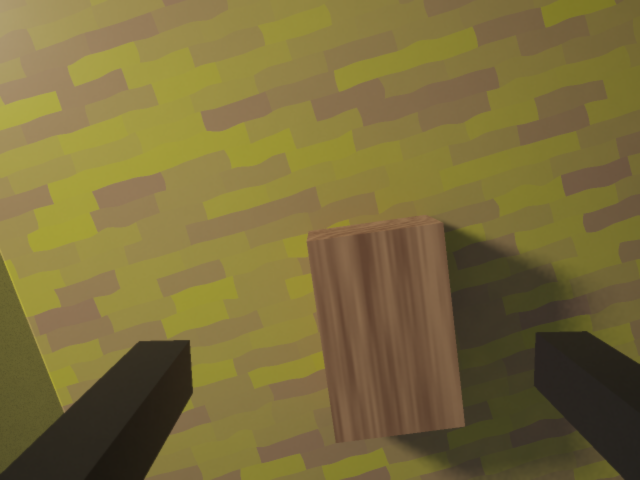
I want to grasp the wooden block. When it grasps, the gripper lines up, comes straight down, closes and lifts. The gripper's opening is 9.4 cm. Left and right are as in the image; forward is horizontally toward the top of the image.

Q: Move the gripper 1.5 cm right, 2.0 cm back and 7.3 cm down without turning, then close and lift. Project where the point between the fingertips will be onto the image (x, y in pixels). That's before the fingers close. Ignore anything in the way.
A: (383, 341)

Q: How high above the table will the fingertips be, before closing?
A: 3.0 cm

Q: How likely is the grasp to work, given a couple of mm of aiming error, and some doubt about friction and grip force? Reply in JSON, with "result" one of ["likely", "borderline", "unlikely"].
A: {"result": "likely"}
